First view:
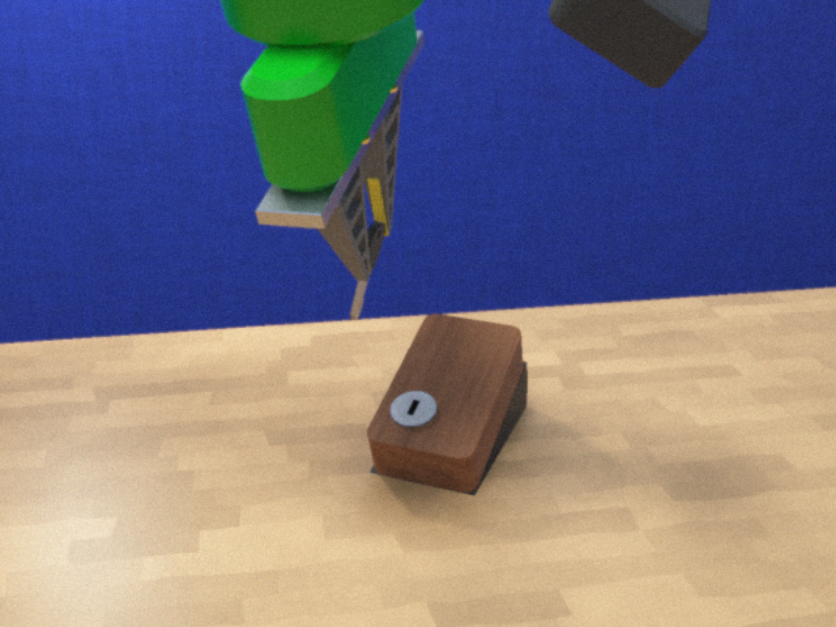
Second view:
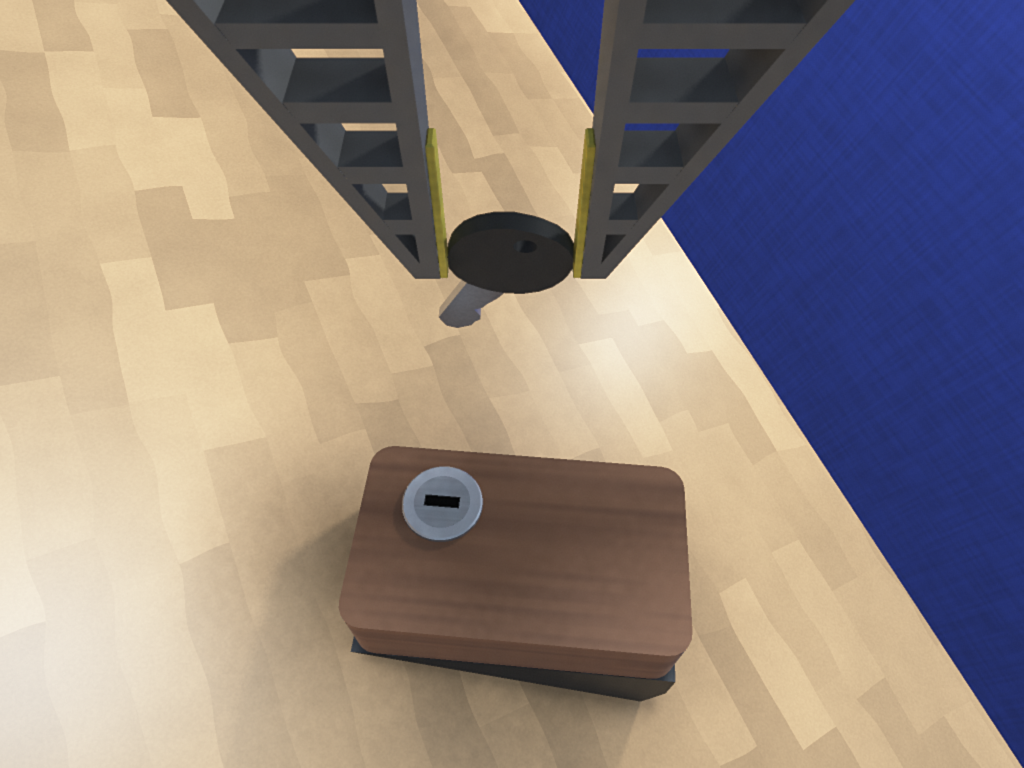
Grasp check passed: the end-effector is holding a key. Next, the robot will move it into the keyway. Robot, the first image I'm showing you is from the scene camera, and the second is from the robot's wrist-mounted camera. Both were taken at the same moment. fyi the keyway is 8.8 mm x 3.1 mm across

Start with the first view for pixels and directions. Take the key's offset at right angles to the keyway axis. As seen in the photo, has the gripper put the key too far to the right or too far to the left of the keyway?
It has put it too far to the left.
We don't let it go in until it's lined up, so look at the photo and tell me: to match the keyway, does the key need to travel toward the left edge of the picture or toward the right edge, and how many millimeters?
Toward the right edge, 17.2 mm
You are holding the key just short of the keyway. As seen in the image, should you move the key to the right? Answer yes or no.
Yes
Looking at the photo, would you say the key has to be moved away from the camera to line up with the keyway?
No
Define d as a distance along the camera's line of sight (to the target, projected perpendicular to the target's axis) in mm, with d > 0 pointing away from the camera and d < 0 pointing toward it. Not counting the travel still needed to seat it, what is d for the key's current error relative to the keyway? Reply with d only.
12.8
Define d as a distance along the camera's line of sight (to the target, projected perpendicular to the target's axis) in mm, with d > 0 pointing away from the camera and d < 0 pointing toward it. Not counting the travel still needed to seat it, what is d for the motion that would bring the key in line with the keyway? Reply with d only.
-12.8
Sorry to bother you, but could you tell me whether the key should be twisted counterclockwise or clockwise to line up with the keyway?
Clockwise
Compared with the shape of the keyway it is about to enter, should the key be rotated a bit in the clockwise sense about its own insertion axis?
Yes
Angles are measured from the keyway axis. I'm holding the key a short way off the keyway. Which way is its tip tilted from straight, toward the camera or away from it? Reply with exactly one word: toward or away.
toward
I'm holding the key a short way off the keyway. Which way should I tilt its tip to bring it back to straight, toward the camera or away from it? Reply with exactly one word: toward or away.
away
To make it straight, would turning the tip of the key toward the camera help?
No
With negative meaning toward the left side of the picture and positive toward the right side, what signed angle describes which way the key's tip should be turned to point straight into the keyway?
+23°
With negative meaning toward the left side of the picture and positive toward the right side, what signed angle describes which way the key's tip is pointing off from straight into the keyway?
-23°
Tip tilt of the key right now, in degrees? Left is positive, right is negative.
+23°
